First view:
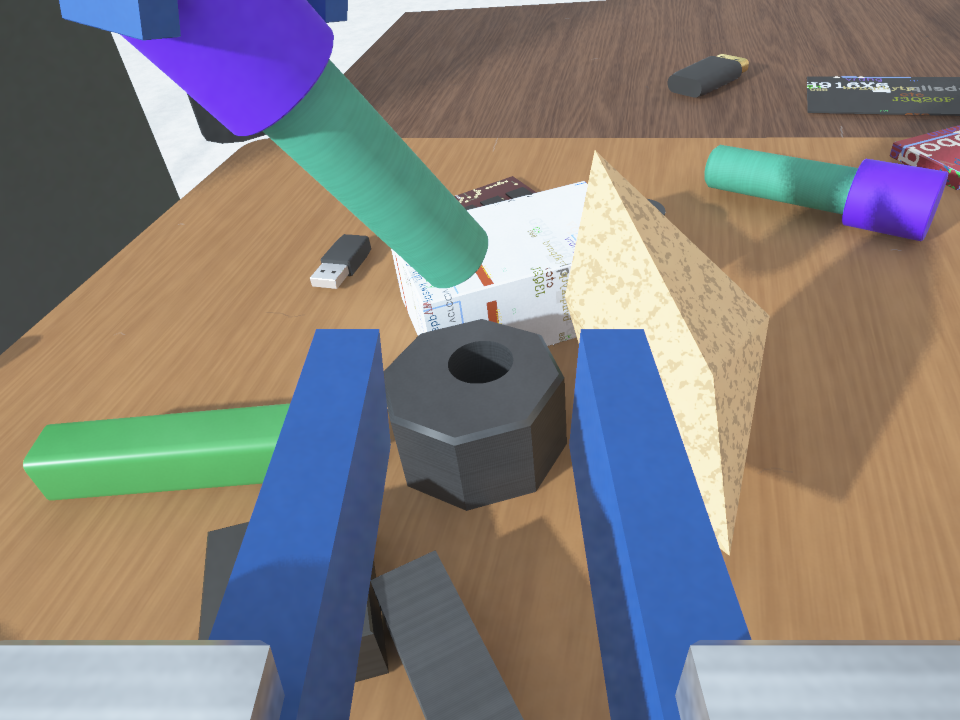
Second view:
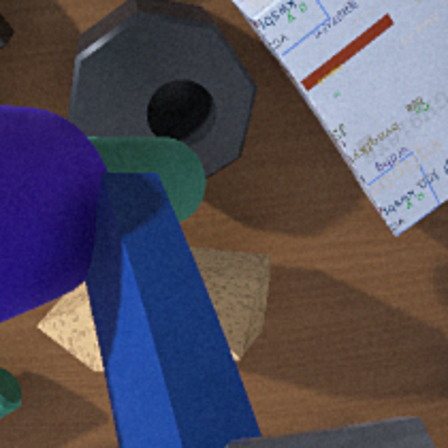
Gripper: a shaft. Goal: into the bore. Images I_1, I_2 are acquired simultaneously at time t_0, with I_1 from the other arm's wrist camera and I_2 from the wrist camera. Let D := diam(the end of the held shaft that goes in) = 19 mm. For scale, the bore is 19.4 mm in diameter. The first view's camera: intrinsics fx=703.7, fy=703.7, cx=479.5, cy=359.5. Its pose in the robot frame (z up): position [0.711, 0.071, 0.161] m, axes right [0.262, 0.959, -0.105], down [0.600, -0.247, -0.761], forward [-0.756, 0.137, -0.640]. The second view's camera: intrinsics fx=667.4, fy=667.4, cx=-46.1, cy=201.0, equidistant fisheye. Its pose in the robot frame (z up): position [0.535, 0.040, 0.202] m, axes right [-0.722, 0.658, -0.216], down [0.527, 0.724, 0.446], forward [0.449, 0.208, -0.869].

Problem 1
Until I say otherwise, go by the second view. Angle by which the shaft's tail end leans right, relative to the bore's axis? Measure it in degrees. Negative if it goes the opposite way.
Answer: -17

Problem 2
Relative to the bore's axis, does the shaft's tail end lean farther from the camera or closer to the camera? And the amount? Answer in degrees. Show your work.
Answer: Tip at (166, 181)
50 mm back along its center line: (60, 199)
If it were straight, that would be at (185, 318)
The difference has a component of 118.4 px closer to the camera
At about 5.68 px/mm, that's 118.4 / 5.68 = 20.8 mm
Its tail end leans asin(20.8 / 50) = 25° that way, so its tip points farther from the camera
Answer: Closer, 25 deg
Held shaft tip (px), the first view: (460, 260)
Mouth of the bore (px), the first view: (480, 361)
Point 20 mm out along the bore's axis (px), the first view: (472, 306)
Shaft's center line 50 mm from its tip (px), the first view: (320, 120)
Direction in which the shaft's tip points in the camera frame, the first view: [0.54, 0.46, 0.71]
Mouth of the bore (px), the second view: (181, 114)
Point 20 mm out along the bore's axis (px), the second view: (189, 140)
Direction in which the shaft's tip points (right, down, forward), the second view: [0.60, -0.08, 0.80]
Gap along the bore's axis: 39.6 mm
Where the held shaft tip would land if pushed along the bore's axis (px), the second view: (155, 120)
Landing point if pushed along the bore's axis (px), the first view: (477, 378)

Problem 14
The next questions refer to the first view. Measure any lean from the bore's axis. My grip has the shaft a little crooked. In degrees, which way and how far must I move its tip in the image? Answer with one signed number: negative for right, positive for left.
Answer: 28°

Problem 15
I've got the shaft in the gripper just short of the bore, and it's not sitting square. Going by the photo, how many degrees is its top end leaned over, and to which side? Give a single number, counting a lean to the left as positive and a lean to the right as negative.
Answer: 28°

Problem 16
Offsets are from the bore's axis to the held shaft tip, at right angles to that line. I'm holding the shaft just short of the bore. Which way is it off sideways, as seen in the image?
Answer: Left.

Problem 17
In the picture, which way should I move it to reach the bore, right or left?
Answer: right

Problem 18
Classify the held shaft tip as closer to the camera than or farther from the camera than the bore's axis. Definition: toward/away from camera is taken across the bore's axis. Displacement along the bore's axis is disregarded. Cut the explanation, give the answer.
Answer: Closer
